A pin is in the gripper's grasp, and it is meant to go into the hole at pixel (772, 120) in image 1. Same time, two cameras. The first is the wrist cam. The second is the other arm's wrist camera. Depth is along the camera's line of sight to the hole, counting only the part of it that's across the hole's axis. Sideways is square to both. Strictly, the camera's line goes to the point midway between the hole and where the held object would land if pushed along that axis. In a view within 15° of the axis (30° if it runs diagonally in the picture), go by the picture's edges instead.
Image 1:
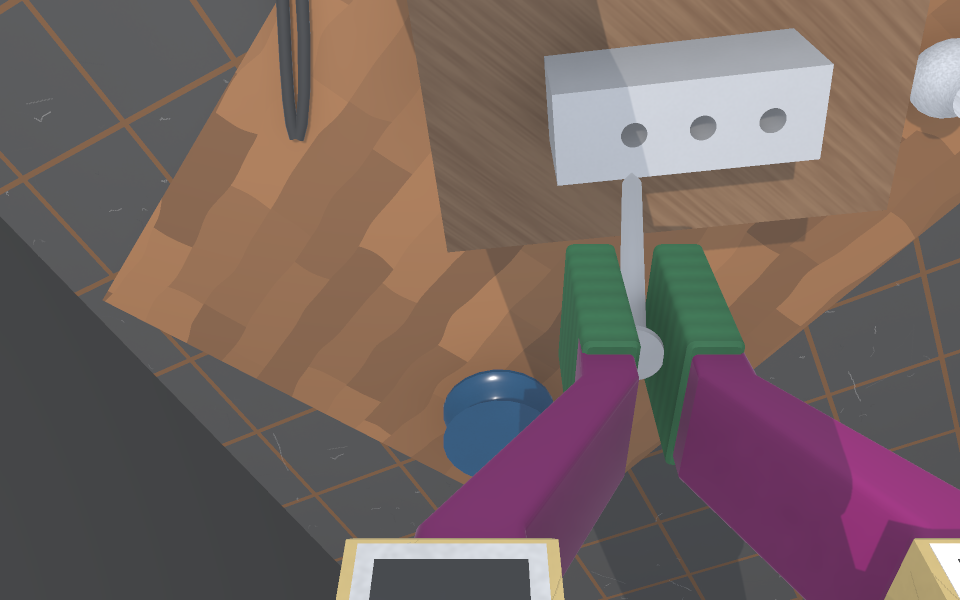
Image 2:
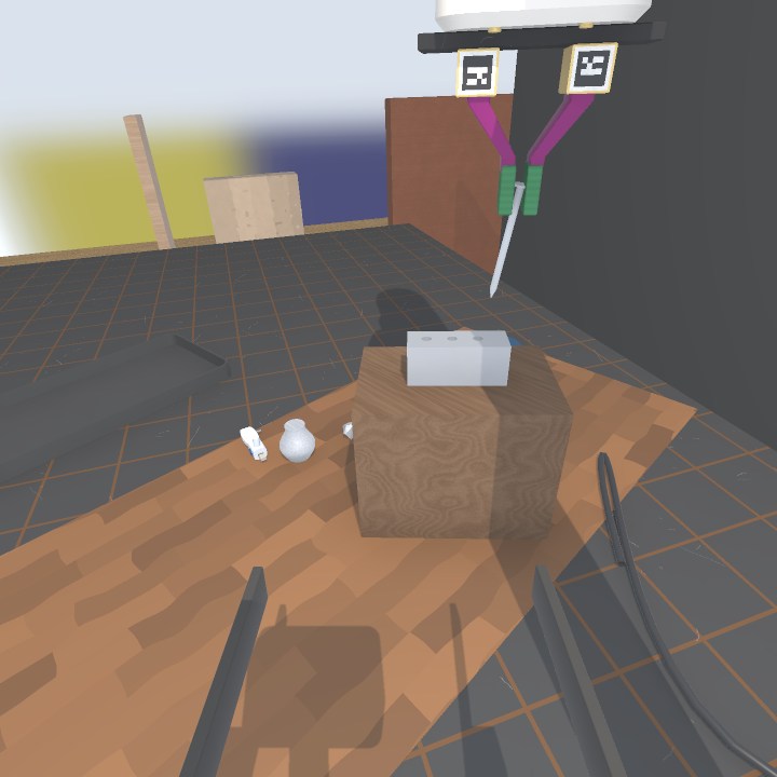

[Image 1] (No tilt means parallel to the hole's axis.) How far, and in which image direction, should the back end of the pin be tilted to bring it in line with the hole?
6° to the right
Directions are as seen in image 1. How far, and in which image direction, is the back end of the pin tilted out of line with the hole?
6° to the left
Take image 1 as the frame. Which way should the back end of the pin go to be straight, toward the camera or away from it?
Away from the camera, by 8°.
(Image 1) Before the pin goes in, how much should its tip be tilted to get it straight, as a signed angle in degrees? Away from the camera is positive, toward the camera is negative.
-8°
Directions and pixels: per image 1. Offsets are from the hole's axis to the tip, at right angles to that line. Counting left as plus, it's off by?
28.6 mm
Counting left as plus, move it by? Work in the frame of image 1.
-28.6 mm
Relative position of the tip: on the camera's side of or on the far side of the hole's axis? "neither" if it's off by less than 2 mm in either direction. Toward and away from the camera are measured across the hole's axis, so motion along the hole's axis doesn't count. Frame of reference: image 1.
camera's side
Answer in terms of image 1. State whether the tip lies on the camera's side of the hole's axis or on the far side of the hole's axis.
camera's side
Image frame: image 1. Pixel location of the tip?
(631, 173)
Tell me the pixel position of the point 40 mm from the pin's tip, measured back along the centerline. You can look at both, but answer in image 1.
(632, 278)
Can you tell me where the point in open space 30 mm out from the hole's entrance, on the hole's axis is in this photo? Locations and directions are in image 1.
(821, 183)
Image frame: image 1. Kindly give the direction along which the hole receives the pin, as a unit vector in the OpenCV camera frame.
[0.00, -0.58, 0.82]
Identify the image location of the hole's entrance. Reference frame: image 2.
(426, 338)
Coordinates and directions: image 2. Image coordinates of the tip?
(490, 297)
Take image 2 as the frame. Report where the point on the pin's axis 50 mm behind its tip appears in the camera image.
(515, 204)
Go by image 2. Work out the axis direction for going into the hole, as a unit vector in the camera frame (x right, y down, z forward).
[0.03, 0.85, 0.52]
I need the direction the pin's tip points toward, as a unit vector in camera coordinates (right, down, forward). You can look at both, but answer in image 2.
[-0.12, 0.80, 0.59]
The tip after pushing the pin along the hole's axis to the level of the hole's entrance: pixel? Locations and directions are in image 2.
(486, 341)
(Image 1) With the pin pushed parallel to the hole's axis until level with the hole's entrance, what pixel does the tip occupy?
(612, 119)
